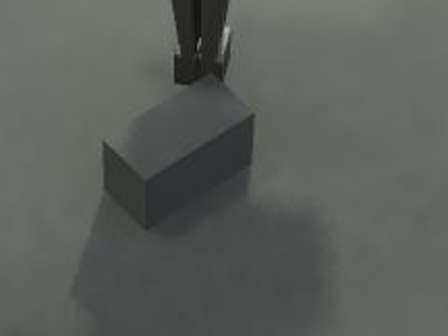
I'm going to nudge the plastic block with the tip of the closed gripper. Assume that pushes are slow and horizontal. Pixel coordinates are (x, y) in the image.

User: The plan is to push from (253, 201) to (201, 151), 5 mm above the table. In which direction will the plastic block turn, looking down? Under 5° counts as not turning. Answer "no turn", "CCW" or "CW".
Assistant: CCW
